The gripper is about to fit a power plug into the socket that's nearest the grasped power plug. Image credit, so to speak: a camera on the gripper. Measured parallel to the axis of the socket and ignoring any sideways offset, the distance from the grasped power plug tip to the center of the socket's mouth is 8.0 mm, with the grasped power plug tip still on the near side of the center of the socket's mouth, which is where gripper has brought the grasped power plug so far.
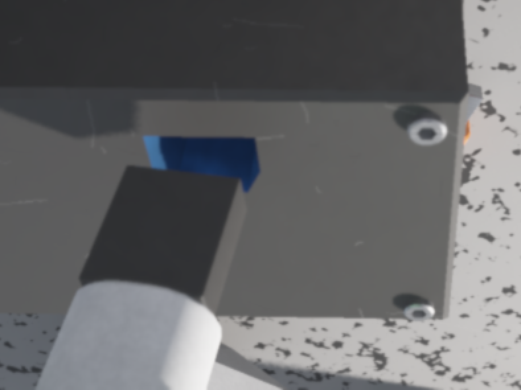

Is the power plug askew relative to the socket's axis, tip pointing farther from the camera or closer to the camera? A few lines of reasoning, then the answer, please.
If it were straight, the power plug would be seen about 53° from end-on
It's seen about 59° from end-on
Its tail end leans 59 - 53 = 6° farther from the camera, so its tip points closer to the camera
So: closer

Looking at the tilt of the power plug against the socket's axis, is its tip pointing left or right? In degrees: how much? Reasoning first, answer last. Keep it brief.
Tip at (191, 196)
20 mm back along its center line: (142, 332)
If it were straight, that would be at (162, 329)
The difference has a component of 18.8 px left
At about 8.49 px/mm, that's 18.8 / 8.49 = 2.2 mm
Its tail end leans asin(2.2 / 20) = 6° that way, so its tip points right
So: right, 6°

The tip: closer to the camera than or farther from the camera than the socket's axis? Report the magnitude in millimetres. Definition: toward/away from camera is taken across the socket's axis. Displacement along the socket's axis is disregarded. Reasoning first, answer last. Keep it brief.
Tip at (191, 196), socket at (205, 165)
Gap along the axis ≈ 8.0 mm
Pushed straight in, it lands at (201, 151)
Its miss has a component of 12.6 px closer to the camera
Scale that way ≈ 4.45 px/mm
Offset = 12.6 / 4.45 = 2.8 mm
So: closer, 2.8 mm
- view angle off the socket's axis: 51°
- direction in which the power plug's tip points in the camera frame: [0.15, -0.73, 0.67]
